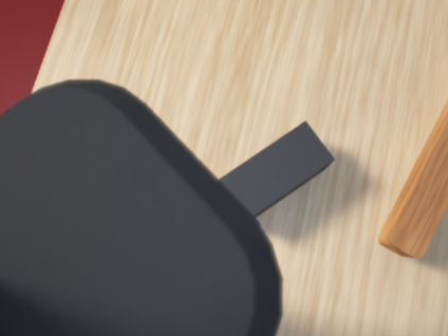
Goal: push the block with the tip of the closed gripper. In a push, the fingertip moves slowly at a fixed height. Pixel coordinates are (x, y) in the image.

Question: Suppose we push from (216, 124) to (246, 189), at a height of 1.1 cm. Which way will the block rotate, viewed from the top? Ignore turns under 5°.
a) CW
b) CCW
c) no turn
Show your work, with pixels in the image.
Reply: In the image, it goes mostly down.
The center of mass is at (273, 175).
The push's line passes left of the center of mass.
Pushing down, left of the center of mass, turns it counterclockwise.
Answer: b
